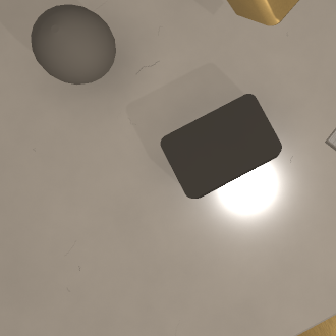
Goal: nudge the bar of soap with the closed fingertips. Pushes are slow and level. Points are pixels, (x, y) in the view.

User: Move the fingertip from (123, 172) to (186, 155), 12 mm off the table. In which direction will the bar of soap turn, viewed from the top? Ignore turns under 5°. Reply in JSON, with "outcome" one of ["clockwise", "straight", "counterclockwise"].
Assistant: {"outcome": "straight"}
